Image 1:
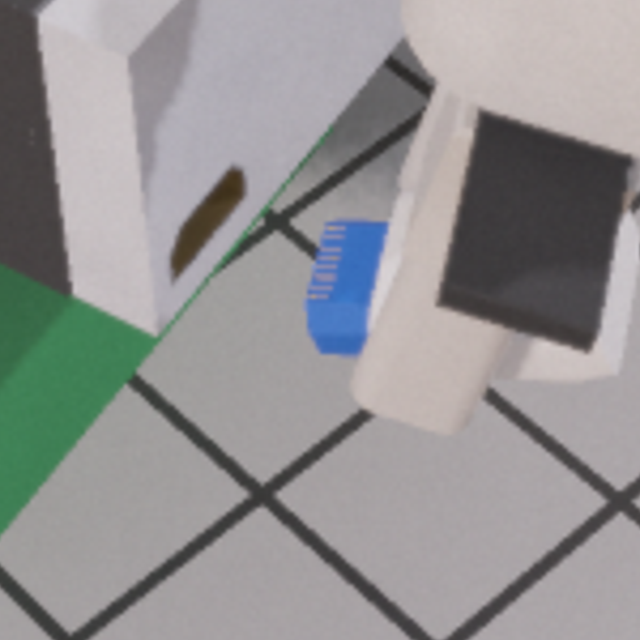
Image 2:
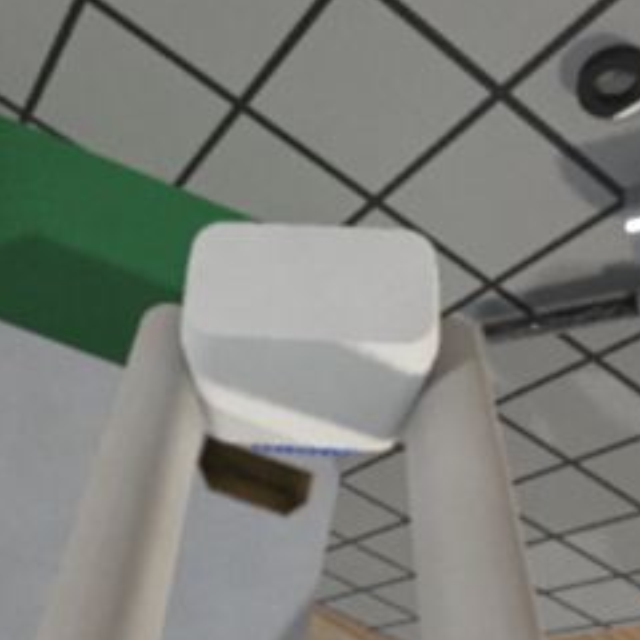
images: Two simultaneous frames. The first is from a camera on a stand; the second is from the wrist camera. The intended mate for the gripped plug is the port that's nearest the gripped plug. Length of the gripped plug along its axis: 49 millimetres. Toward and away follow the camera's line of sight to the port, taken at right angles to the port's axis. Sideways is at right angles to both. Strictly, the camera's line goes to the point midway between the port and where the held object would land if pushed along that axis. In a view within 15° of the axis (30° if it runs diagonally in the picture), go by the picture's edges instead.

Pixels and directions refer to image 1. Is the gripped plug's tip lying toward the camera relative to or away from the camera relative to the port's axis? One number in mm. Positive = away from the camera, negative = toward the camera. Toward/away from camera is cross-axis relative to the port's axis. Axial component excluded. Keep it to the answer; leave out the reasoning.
-0.7

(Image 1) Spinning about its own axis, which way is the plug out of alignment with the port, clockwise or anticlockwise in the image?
It's out anticlockwise.

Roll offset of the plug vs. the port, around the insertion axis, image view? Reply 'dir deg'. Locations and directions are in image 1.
ccw 11

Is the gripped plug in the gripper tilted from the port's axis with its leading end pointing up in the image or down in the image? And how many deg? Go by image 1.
22 deg down

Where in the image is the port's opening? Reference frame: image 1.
(207, 218)

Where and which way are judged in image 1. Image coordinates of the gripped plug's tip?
(324, 279)

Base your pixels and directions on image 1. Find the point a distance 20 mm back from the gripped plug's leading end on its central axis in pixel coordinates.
(443, 282)

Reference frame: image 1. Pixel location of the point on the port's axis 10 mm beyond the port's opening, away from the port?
(259, 242)

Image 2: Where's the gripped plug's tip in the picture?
(302, 425)

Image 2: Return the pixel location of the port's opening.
(253, 477)

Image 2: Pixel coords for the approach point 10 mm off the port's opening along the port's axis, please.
(270, 455)

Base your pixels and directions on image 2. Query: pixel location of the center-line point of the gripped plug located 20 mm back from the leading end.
(305, 380)

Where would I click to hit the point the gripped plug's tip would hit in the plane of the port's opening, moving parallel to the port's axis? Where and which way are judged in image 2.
(259, 480)

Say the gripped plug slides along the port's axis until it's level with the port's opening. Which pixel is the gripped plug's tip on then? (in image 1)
(203, 222)
